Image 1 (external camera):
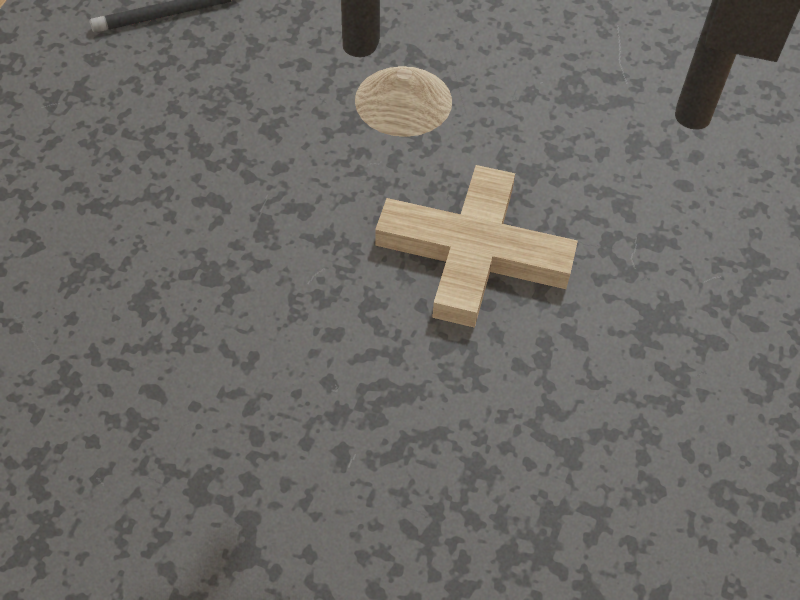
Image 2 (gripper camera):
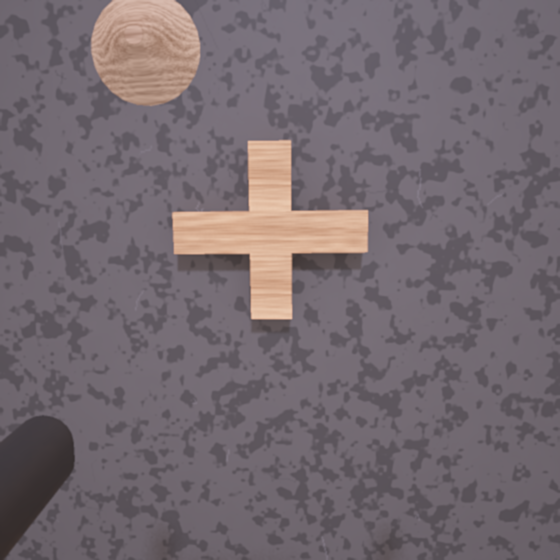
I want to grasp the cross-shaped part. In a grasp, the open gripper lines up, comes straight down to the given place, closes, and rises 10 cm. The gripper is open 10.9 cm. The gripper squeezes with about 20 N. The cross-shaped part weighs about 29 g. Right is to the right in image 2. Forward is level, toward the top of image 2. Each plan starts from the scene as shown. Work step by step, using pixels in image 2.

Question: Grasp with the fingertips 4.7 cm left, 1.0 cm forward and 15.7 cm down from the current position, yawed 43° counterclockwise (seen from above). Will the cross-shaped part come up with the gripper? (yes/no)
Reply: Open fingertips: (140, 353) and (286, 218)
Their height above the table: 0.3 cm
Way in: a finger hits the cross-shaped part at (286, 200).
Answer: no

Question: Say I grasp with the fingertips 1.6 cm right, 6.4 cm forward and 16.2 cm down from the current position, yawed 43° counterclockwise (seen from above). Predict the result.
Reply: Open fingertips: (253, 253) and (406, 113)
Their height above the table: -0.2 cm
Way in: a finger hits the cross-shaped part at (252, 275).
Answer: A finger hits the cross-shaped part on the way in.

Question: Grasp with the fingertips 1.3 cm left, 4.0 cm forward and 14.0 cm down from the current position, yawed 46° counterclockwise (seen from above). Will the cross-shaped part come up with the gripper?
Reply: Open fingertips: (199, 309) and (351, 151)
Their height above the table: 2.0 cm
Way in: clear.
Between the pads: nothing. They close 0.7 cm short of it.
Answer: No

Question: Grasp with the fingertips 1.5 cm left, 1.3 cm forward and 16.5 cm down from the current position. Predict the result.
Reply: Open fingertips: (172, 278) and (369, 278)
Their height above the table: -0.4 cm
Way in: a finger hits the table at (389, 289).
Answer: A finger hits the table on the way in.

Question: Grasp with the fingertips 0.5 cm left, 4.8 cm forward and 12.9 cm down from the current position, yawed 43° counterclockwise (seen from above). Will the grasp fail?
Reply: Open fingertips: (206, 294) and (377, 136)
Their height above the table: 3.1 cm
Way in: clear.
Between the pads: nothing. They close 1.8 cm short of it.
Answer: Yes.
